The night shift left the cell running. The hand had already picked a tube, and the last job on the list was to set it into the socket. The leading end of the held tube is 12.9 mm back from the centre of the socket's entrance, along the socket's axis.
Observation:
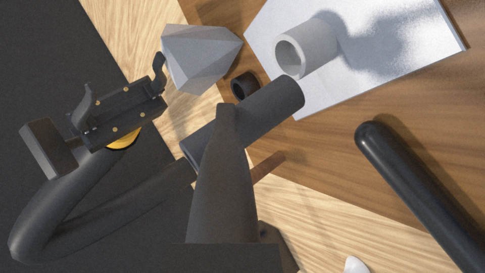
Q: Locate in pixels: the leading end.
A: [291, 91]
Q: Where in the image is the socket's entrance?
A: [287, 58]
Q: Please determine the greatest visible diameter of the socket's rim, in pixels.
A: 38 px
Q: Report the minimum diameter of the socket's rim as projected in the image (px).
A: 23 px
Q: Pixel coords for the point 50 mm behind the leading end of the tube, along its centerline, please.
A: [216, 142]
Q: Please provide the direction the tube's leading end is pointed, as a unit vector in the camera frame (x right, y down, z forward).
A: [0.79, -0.55, 0.28]
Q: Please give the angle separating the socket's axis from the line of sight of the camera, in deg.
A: 53°
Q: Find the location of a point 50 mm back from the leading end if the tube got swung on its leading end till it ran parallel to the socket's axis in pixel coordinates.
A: [216, 138]
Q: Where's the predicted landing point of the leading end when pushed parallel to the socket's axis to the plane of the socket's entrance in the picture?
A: [307, 81]
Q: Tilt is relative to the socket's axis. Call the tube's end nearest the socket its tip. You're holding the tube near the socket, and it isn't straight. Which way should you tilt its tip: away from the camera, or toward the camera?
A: away
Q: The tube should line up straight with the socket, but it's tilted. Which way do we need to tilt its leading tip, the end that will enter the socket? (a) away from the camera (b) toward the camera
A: a
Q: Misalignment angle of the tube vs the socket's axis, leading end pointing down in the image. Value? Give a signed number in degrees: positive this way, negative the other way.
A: -3
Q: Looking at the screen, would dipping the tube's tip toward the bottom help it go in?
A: Yes
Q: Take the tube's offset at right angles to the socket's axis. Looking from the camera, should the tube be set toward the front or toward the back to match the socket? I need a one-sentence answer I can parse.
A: It should be set toward the back.
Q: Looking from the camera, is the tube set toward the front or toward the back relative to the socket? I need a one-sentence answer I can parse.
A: It is set toward the front.
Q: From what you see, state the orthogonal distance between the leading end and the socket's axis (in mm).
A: 17.8 mm
